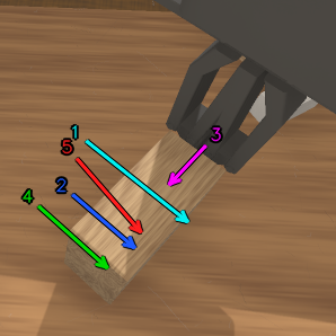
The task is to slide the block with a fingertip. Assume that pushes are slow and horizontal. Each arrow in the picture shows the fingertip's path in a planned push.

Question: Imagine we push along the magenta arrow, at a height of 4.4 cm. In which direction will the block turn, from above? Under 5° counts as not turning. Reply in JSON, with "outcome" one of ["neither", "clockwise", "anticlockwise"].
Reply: {"outcome": "neither"}
